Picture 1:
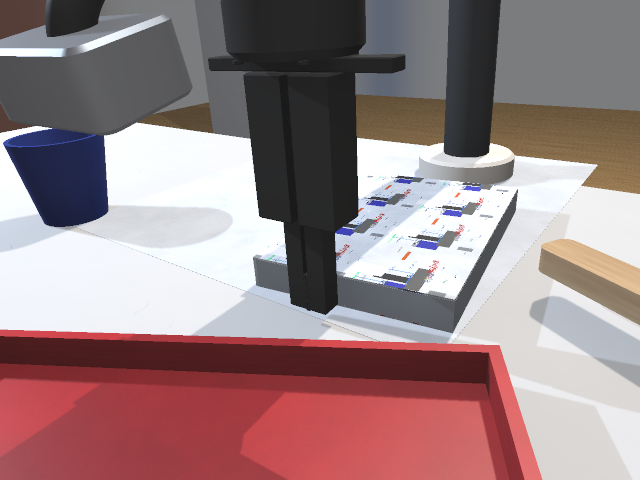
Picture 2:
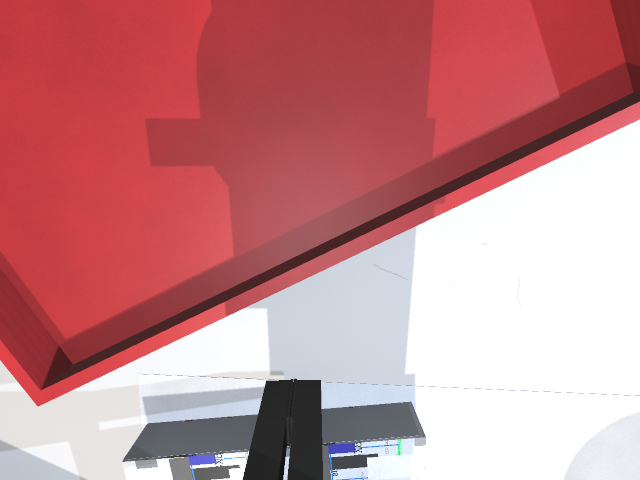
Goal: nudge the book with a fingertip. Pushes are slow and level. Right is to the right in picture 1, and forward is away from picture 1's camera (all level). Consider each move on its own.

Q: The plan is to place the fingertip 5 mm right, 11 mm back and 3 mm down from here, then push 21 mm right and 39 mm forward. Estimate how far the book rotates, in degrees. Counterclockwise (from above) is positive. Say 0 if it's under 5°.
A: 0

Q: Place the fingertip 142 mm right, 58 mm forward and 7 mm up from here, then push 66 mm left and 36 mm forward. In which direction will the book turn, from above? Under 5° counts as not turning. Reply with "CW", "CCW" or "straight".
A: CCW

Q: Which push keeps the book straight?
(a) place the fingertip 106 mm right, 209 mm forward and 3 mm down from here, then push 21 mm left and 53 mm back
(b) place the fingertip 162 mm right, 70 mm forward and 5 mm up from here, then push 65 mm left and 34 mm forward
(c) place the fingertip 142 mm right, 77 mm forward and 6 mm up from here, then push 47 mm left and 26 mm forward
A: (a)

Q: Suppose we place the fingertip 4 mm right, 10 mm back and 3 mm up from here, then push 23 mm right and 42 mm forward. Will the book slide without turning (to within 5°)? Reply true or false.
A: true

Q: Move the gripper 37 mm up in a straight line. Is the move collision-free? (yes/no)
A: yes

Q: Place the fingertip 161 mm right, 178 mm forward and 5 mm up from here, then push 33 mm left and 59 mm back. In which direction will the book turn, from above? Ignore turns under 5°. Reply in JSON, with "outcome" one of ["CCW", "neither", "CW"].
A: {"outcome": "CW"}
